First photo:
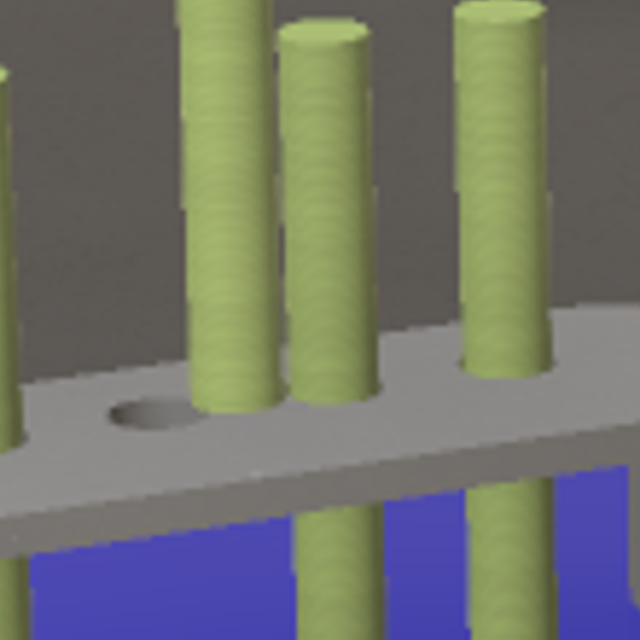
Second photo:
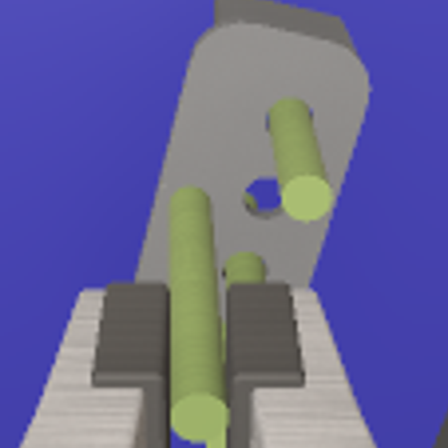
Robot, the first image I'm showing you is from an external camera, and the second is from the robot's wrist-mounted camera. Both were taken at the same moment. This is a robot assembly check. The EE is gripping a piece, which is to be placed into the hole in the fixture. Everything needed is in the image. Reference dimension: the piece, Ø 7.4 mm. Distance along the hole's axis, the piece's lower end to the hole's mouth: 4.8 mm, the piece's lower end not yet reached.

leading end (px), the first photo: (237, 400)
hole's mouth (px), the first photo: (157, 413)
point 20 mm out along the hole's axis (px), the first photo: (148, 177)
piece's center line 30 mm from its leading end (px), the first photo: (226, 33)
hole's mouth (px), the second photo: (266, 198)
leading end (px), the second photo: (190, 205)
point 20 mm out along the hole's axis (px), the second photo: (274, 253)
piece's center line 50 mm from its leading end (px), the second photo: (198, 387)
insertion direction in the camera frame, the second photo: [0.00, -0.39, 0.92]
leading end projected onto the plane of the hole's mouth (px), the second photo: (190, 193)
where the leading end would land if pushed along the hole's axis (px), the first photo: (239, 457)
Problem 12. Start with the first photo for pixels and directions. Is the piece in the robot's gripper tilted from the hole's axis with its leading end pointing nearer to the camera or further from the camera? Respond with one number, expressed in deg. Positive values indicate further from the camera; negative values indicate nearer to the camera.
-2
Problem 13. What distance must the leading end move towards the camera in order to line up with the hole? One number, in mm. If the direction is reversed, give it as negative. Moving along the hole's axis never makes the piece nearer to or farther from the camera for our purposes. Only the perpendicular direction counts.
-11.9
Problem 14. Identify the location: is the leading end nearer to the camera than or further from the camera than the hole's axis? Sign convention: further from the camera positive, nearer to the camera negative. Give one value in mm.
-11.9
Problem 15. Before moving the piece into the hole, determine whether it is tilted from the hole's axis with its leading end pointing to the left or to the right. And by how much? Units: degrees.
0°
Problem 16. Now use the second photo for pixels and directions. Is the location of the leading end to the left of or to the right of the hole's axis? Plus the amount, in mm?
left, 13.4 mm
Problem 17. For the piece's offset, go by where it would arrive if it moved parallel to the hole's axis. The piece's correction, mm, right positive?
13.4 mm
